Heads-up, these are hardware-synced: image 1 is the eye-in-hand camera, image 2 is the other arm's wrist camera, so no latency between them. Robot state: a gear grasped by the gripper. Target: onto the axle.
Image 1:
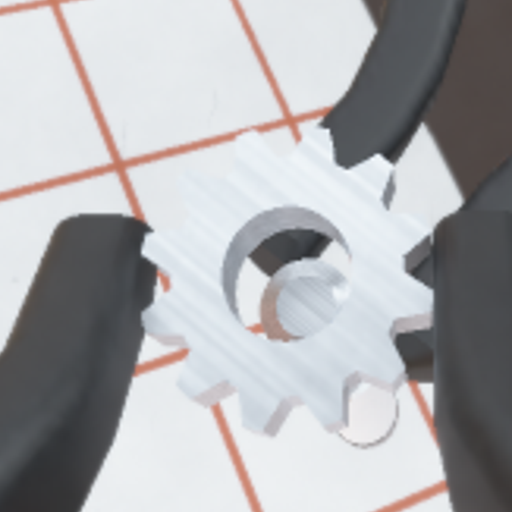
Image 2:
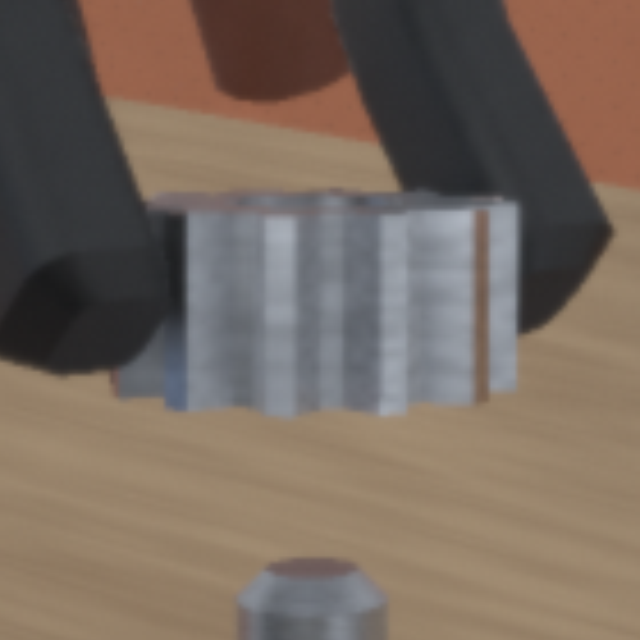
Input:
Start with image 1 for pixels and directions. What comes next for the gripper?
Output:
It's lined up and straight, so push it straight on.
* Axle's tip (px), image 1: (306, 306)
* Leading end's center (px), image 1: (297, 290)
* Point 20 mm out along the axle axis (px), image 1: (287, 273)
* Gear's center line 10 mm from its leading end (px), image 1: (287, 272)
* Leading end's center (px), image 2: (312, 384)
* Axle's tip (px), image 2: (312, 567)
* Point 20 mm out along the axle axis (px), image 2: (313, 205)
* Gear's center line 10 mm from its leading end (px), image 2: (313, 203)
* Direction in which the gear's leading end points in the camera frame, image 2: [0.00, 1.00, 0.01]
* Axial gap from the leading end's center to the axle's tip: 10.1 mm
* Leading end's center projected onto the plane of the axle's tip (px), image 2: (312, 567)
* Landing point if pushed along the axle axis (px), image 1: (306, 306)
